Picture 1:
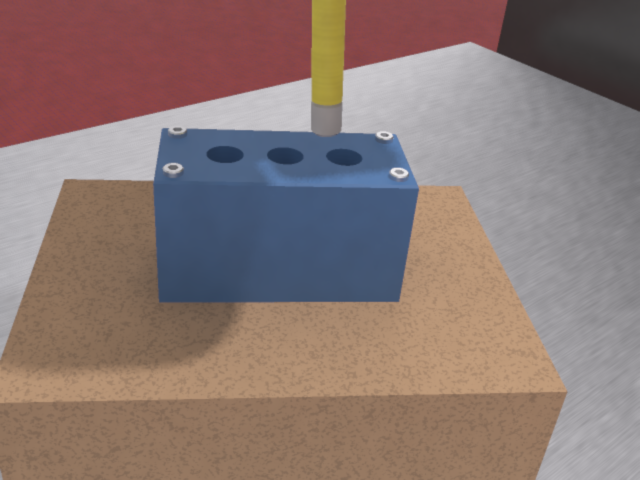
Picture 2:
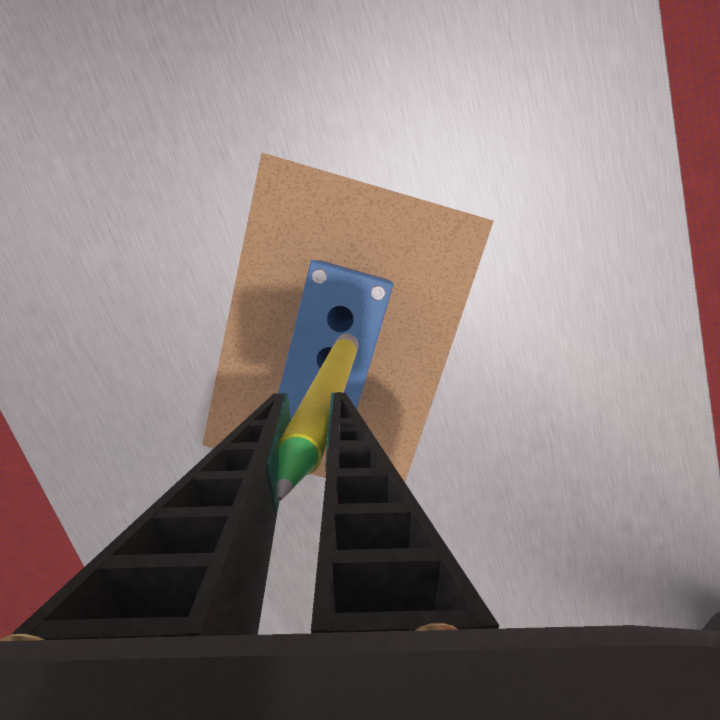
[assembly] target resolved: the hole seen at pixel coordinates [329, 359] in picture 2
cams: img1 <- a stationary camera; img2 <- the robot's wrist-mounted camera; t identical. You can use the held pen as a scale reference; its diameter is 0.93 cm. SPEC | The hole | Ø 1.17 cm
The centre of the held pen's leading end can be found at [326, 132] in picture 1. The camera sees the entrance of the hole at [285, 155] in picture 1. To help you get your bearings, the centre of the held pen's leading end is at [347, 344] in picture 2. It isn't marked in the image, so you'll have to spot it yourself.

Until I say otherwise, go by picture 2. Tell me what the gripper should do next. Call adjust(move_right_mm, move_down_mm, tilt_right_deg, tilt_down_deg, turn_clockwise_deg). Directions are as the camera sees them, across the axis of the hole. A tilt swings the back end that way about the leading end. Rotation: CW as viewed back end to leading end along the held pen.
adjust(-8.8, 9.5, 3, -3, 0)
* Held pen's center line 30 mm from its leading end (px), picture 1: [328, 34]
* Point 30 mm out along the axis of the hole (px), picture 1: [290, 65]
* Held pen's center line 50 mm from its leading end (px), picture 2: [329, 384]
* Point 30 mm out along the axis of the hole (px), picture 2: [321, 378]
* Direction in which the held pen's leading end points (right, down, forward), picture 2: [0.08, -0.28, 0.96]
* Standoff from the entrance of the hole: 11.5 mm
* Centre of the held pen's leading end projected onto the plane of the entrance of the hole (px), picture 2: [348, 339]
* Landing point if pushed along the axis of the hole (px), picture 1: [323, 165]
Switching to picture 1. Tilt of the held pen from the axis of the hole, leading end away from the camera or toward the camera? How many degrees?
Toward, 1°
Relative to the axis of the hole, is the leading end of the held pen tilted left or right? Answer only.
Right
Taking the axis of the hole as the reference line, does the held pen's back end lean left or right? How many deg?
Left, 4°
